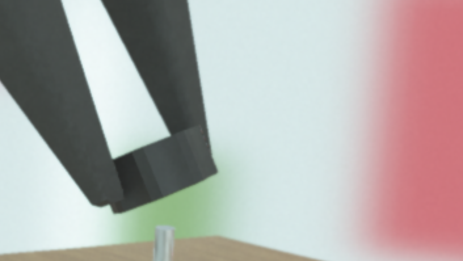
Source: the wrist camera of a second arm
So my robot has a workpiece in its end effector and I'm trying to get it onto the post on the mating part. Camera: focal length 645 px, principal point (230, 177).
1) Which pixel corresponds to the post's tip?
(165, 227)
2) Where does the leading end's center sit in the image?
(166, 193)
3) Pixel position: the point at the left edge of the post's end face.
(155, 227)
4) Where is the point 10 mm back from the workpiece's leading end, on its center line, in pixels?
(152, 159)
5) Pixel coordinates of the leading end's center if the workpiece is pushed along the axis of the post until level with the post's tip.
(163, 231)
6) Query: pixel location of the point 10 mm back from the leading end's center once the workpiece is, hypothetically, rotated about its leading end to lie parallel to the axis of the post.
(168, 157)
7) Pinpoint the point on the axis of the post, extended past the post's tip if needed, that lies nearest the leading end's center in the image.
(167, 190)
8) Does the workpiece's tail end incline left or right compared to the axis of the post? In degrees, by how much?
Left, 26°
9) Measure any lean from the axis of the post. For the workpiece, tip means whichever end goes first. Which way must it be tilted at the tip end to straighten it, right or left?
left
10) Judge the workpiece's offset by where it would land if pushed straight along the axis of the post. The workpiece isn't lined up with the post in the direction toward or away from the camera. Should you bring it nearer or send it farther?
Farther
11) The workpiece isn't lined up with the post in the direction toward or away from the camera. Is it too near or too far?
Too near
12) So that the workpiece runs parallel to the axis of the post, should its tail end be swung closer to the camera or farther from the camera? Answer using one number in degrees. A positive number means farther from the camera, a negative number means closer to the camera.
-7
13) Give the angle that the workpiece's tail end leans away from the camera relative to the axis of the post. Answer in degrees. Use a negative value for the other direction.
+7
